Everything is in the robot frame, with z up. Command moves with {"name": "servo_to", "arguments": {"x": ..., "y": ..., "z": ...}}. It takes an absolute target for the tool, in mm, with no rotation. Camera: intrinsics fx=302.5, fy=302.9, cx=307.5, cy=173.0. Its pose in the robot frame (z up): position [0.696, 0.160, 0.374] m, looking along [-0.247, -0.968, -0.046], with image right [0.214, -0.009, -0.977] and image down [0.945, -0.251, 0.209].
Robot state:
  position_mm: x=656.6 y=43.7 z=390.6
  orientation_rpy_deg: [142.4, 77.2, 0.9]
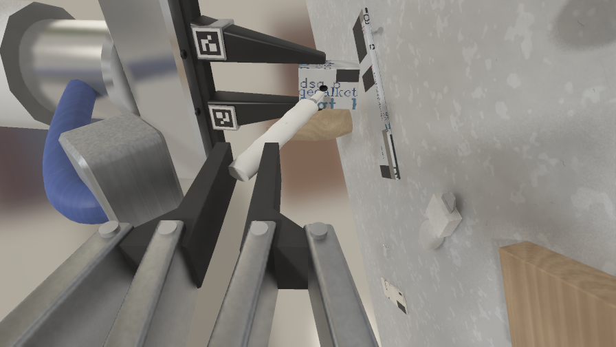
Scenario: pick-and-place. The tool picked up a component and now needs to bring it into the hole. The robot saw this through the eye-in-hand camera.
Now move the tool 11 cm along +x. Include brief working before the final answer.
Now at x=656.6 y=43.7 z=390.6
Move by x=110.0 y=0.0 z=0.0
x: 656.6 + 110.0 = 766.6
y: 43.7 + 0.0 = 43.7
z: 390.6 + 0.0 = 390.6
Answer: {"name": "servo_to", "arguments": {"x": 766.6, "y": 43.7, "z": 390.6}}

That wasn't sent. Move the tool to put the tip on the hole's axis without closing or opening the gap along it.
{"name": "servo_to", "arguments": {"x": 657.2, "y": 43.3, "z": 389.6}}
